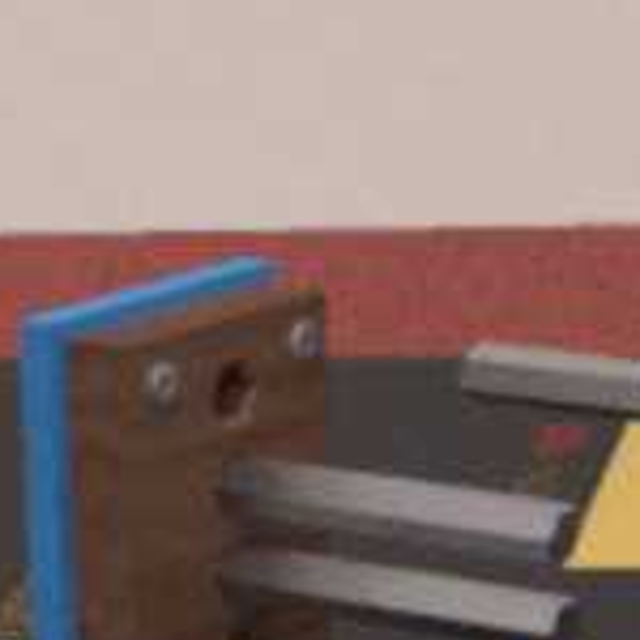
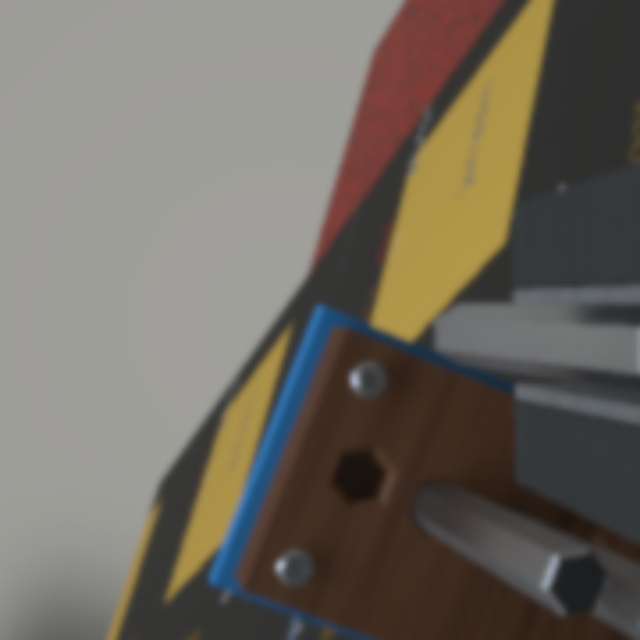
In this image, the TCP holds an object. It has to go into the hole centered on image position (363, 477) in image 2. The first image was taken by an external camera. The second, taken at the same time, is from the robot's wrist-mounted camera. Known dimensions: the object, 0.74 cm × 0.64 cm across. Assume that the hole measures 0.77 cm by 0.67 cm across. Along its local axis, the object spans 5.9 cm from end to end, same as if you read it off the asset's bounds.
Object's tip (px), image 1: [474, 370]
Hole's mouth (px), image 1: [235, 394]
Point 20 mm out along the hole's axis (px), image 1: [361, 411]
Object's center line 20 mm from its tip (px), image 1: [607, 387]
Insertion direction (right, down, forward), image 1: [-0.68, -0.20, 0.70]
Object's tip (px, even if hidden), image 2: [459, 333]
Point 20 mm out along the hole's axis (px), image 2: [399, 499]
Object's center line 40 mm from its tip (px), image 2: [586, 343]
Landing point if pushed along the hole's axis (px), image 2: [414, 330]
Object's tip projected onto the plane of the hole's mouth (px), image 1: [341, 353]
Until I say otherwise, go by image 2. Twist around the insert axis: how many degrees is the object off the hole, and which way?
23°, counterclockwise
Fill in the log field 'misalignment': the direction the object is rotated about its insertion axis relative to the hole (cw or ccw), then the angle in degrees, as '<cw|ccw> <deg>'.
ccw 23
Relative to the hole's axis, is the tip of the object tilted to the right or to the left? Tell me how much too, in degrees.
0 degrees
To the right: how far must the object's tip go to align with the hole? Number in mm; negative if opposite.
-7
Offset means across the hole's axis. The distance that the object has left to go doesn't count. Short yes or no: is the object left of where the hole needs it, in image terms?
No
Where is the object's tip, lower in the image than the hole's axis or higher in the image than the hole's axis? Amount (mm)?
Higher, 20 mm
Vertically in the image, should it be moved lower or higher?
Lower
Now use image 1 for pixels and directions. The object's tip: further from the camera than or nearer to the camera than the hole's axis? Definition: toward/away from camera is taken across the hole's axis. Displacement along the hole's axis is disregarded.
Further
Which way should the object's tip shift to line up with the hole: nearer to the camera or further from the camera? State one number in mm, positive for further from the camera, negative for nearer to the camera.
-20
